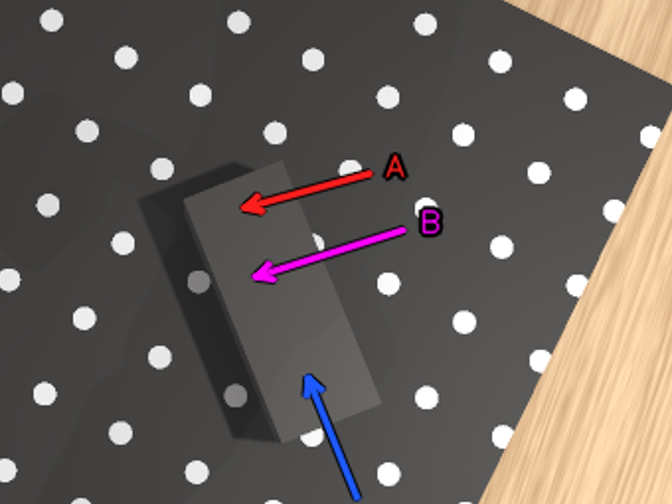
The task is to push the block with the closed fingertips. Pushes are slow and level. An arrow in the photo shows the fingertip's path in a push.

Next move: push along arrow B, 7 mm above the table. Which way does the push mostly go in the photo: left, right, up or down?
left

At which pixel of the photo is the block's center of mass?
(279, 305)

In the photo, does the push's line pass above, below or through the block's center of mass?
Above it

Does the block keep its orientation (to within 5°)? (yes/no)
no
